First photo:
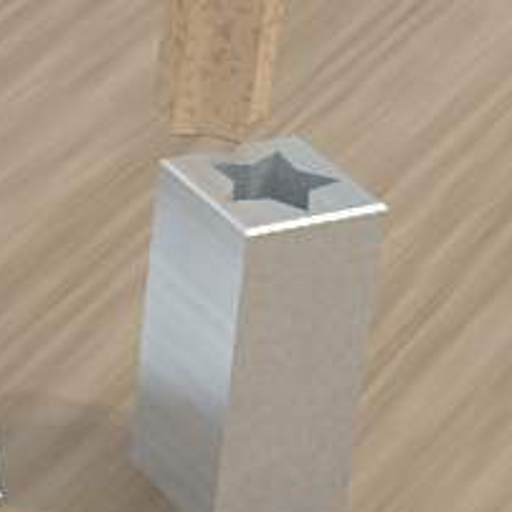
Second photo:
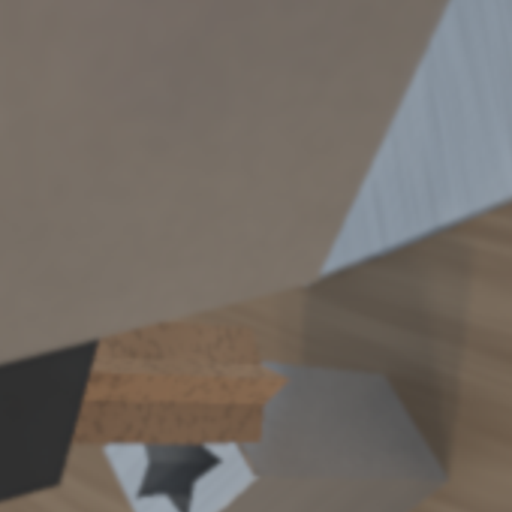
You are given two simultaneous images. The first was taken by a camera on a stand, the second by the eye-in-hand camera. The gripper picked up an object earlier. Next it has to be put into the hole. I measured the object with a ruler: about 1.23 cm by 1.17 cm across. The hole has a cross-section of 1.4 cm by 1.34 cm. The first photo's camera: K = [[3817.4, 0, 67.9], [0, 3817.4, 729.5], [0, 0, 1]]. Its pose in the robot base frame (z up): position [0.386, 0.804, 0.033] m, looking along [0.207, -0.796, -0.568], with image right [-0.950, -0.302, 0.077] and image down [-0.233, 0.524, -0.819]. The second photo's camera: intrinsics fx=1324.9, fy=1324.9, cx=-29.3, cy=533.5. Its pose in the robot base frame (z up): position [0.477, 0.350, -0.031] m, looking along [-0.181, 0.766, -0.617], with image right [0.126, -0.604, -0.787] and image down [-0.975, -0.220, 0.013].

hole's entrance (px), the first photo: (272, 181)
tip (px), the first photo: (207, 124)
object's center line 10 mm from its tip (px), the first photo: (220, 37)
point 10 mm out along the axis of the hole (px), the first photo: (283, 92)
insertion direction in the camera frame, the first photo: [-0.08, 0.82, 0.57]
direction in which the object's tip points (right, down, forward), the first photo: [-0.11, 0.82, 0.56]
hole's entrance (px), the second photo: (174, 461)
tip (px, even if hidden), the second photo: (246, 388)
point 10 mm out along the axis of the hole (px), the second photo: (110, 459)
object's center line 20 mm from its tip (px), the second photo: (114, 384)
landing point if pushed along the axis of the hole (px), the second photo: (248, 388)
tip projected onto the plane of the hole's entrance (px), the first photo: (207, 127)

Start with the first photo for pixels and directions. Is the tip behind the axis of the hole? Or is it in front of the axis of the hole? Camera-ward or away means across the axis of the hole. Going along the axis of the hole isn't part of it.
behind

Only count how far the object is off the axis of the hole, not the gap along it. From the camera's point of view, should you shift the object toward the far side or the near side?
The near side

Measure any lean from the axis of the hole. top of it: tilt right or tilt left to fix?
left

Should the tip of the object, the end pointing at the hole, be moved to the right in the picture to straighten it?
Yes

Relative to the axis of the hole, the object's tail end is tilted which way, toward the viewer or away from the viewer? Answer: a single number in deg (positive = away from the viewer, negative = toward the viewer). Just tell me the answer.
1

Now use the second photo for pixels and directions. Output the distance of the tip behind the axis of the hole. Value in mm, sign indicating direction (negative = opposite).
-10.1

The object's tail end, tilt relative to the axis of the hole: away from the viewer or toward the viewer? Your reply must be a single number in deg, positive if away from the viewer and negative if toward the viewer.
-1
